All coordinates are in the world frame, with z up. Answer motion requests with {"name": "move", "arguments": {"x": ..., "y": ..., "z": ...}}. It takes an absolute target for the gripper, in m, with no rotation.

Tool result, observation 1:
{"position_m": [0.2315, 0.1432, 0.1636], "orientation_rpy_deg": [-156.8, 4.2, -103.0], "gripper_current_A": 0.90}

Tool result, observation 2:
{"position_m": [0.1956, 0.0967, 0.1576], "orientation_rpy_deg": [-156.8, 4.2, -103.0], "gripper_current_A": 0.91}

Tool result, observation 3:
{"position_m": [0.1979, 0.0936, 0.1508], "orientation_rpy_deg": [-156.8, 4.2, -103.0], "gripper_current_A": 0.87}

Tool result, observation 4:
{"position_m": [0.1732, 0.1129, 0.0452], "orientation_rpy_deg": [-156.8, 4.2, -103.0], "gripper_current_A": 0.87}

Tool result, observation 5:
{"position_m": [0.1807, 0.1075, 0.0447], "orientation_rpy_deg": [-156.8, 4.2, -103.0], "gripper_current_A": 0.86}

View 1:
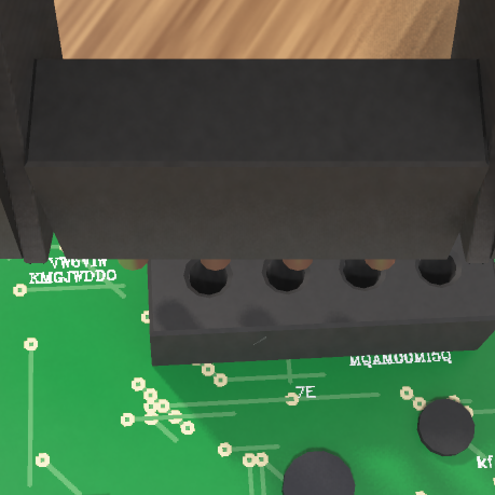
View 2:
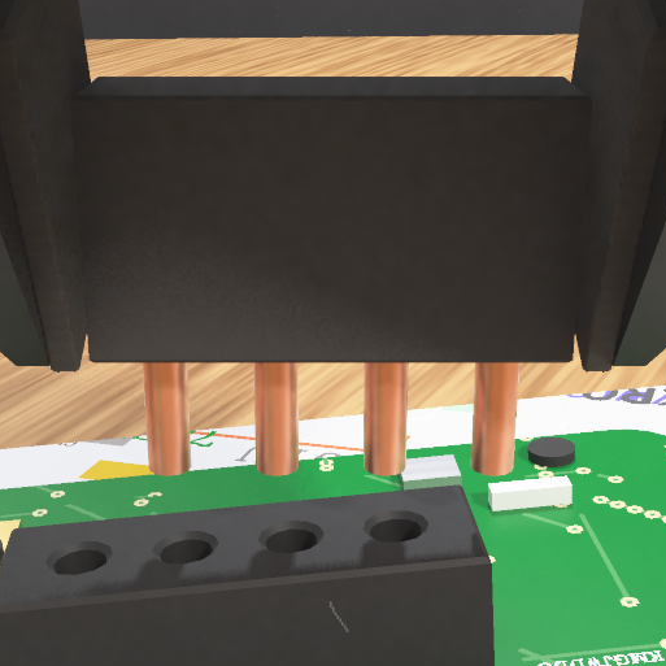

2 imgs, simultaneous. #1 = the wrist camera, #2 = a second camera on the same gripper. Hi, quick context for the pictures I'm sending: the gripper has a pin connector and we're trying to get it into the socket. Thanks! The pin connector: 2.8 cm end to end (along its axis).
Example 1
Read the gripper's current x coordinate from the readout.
0.1807 m
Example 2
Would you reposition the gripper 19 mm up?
{"name": "move", "arguments": {"x": 0.1807, "y": 0.1075, "z": 0.0637}}
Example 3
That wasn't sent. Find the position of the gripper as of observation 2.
[0.1956, 0.0967, 0.1576]
